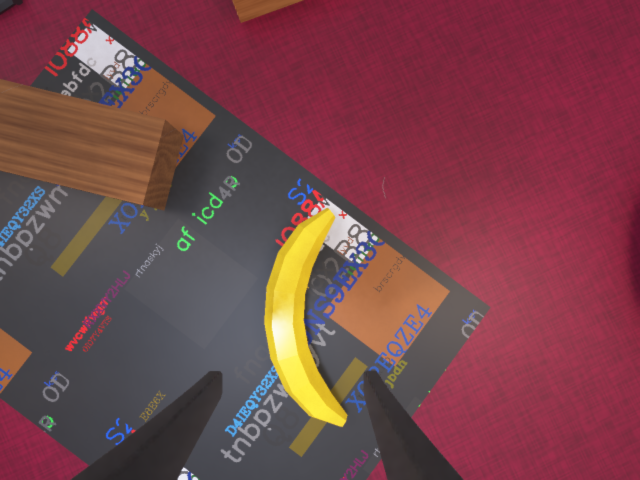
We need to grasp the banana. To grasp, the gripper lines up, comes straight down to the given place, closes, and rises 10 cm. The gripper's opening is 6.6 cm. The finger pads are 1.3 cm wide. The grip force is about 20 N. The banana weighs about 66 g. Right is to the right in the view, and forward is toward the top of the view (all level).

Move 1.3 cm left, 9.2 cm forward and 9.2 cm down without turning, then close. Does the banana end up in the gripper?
No
